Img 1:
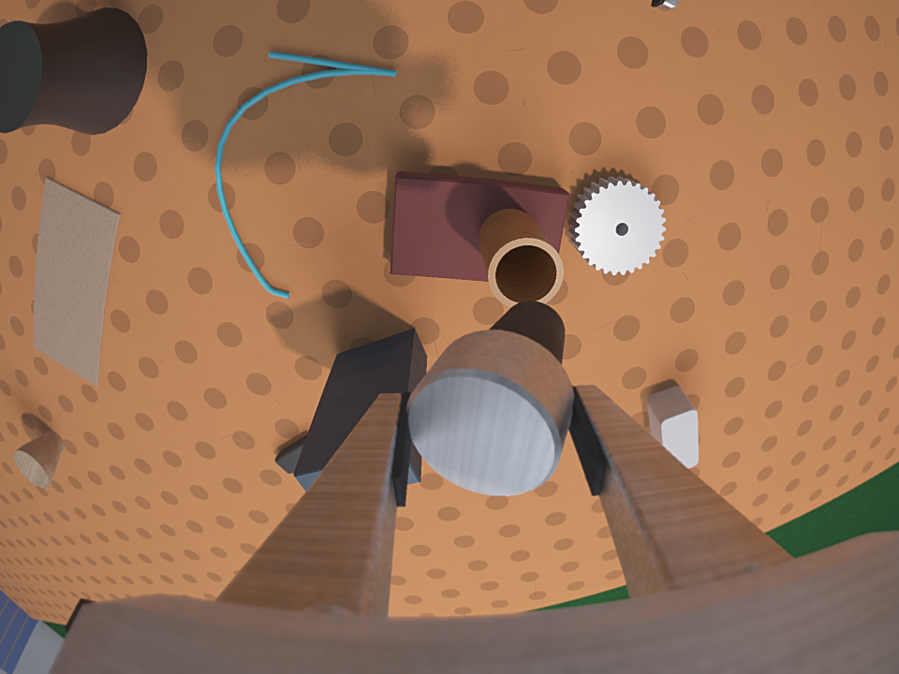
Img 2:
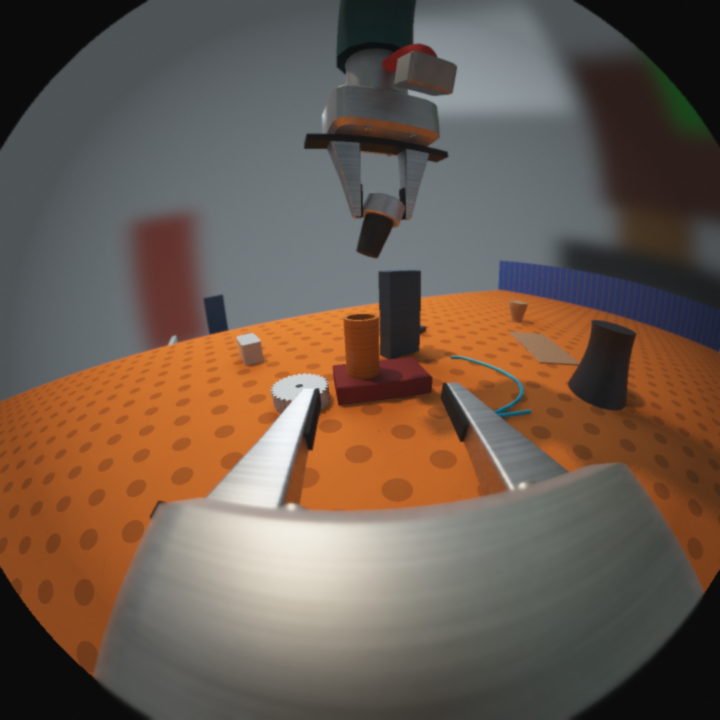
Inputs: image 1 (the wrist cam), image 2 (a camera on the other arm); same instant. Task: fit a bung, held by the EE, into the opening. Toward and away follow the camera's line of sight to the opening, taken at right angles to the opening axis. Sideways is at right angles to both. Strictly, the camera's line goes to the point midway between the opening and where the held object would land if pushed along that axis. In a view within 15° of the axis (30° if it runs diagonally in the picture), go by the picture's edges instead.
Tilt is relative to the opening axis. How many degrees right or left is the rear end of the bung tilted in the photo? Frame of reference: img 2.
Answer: 21° right.

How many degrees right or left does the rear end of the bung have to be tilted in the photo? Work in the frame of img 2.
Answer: 21° left.

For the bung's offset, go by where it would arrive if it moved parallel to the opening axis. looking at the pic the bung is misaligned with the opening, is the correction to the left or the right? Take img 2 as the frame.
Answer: to the left

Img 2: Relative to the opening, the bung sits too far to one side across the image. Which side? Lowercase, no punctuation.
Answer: right

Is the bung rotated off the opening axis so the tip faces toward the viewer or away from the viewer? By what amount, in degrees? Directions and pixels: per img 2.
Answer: toward, 8°

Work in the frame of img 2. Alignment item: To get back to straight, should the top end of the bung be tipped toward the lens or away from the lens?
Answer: The top end should be tipped 8° toward the lens.

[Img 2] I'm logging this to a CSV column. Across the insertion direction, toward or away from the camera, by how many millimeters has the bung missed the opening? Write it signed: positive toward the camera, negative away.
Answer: 0.7

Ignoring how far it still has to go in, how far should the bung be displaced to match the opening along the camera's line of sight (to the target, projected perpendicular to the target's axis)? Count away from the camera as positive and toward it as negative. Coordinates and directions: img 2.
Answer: +0.7 mm
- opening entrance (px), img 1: (526, 274)
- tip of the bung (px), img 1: (533, 330)
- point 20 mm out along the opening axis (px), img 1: (536, 297)
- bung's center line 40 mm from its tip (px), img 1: (486, 426)
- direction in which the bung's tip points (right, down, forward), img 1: [0.37, -0.47, 0.80]
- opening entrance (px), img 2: (360, 316)
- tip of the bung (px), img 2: (367, 254)
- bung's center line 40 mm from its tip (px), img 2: (384, 206)
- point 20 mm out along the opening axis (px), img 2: (359, 290)
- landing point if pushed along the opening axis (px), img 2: (369, 316)
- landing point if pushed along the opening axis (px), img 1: (510, 268)
